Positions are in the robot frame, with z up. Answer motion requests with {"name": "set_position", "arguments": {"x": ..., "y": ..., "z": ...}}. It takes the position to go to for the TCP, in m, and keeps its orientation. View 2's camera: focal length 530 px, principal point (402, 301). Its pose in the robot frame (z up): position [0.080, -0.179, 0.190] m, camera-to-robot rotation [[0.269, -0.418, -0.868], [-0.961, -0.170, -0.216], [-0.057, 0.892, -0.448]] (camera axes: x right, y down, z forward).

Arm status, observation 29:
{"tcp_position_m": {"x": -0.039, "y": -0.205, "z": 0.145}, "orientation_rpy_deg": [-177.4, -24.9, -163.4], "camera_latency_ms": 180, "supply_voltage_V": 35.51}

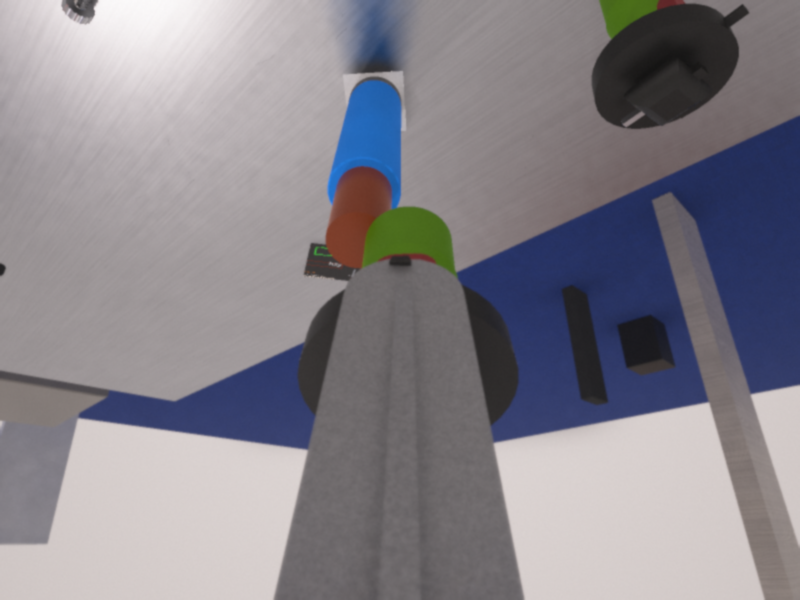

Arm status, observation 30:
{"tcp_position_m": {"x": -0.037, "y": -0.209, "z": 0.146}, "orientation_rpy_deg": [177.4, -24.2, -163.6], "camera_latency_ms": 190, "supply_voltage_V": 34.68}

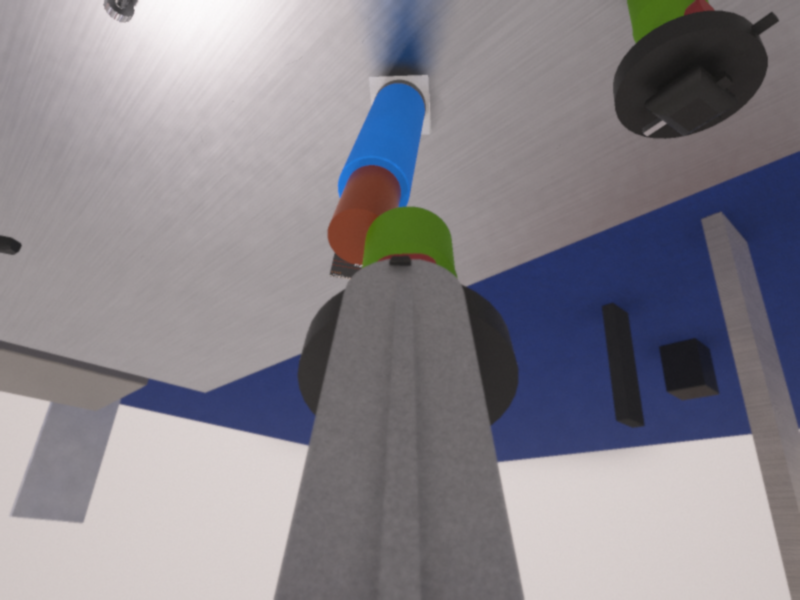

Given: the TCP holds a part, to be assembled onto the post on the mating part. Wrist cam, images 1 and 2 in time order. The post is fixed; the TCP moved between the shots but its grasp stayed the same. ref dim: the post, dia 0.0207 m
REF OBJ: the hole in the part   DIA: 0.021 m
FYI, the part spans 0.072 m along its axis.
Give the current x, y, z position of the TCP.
{"x": -0.037, "y": -0.209, "z": 0.146}
